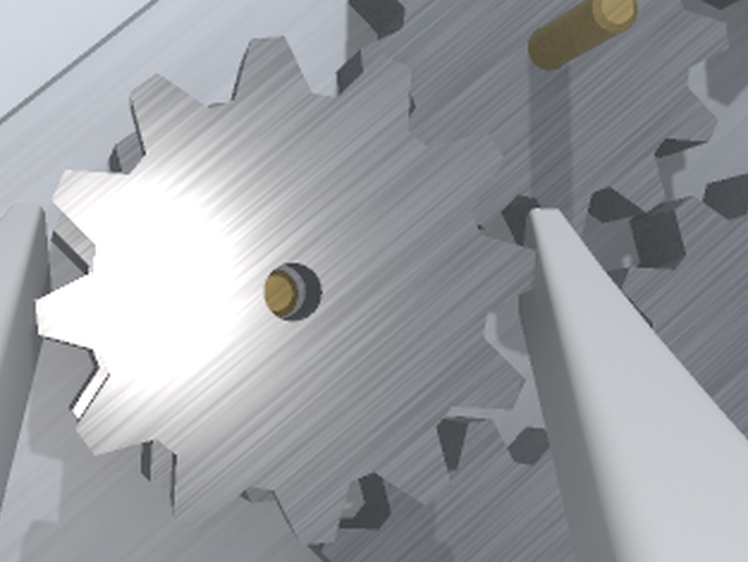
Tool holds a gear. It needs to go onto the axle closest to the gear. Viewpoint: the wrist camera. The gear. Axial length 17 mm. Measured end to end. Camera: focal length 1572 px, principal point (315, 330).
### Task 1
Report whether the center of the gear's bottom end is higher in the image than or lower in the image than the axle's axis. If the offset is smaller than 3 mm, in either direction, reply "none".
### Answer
none

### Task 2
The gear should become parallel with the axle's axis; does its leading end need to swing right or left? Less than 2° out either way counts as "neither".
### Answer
Left

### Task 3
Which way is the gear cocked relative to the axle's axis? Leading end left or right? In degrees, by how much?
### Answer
Right, 4°

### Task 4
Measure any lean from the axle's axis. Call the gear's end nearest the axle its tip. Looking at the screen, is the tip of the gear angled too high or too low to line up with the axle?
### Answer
Too high

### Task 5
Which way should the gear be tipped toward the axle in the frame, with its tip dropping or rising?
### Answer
dropping

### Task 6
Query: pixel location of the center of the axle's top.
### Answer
(274, 293)

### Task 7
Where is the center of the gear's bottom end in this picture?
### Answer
(278, 291)

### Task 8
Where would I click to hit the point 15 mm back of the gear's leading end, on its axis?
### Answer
(291, 292)

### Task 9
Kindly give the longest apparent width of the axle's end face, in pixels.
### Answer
35 px

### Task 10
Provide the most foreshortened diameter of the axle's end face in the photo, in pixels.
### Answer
34 px

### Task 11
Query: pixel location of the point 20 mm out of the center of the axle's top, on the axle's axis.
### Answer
(305, 284)

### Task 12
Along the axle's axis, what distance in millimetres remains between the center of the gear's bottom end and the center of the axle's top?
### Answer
Can't tell exactly when looking along the axis: about 0 to 14 mm. A look from the side would help.

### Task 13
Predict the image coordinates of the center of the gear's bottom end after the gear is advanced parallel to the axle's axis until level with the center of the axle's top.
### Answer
(275, 292)

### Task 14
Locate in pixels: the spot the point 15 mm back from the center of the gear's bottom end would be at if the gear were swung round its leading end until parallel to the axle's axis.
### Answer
(301, 285)
